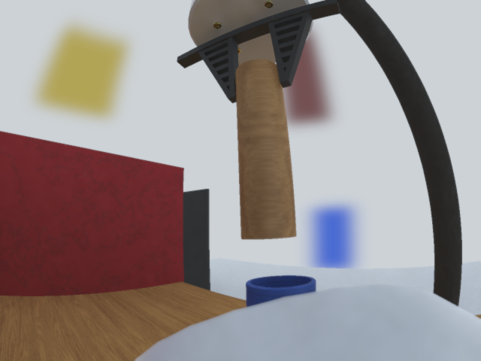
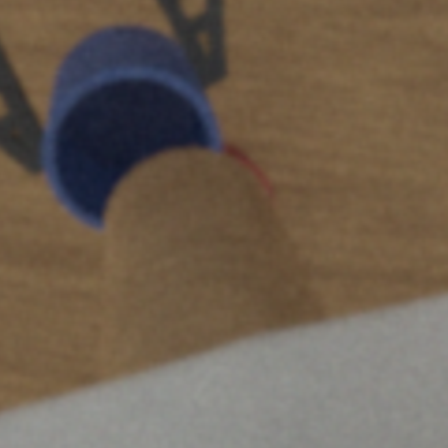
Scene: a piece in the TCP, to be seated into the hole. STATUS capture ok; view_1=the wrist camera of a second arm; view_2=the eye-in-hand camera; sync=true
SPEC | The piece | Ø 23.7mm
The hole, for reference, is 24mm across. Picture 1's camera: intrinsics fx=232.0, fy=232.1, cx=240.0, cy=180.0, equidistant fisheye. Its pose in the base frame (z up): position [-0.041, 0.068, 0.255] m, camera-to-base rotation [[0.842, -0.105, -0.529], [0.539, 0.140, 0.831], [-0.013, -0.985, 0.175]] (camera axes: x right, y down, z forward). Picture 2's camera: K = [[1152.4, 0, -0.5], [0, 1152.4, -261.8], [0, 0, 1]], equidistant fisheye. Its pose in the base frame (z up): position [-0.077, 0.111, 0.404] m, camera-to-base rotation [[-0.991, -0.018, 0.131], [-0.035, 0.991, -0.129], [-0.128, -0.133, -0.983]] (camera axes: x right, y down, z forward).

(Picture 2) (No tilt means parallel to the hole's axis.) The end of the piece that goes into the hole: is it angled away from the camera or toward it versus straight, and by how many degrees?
Away from the camera, 2°
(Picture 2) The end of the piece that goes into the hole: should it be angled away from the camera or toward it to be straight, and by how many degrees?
Toward the camera, 2°
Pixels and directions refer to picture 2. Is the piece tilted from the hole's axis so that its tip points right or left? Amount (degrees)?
0°
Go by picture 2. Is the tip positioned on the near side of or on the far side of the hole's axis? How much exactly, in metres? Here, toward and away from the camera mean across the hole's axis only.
Far side, 0.007 m
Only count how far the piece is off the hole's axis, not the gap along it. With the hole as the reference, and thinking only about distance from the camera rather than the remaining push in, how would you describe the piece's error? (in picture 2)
Further from the camera than the target
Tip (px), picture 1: [268, 237]
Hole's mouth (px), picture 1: [280, 281]
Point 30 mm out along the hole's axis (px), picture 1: [278, 205]
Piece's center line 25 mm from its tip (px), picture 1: [265, 180]
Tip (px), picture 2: [189, 229]
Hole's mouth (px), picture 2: [132, 153]
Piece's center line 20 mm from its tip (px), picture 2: [200, 278]
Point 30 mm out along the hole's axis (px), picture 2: [139, 218]
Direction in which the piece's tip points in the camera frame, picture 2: [0.09, 0.11, 0.99]
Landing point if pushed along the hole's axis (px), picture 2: [181, 191]
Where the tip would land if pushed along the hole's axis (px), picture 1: [269, 277]
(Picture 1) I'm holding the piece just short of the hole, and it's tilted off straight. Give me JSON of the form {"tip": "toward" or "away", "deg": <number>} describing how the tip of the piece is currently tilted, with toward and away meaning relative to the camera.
{"tip": "away", "deg": 2}
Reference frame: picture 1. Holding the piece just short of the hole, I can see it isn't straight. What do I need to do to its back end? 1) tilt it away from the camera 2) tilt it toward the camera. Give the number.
1
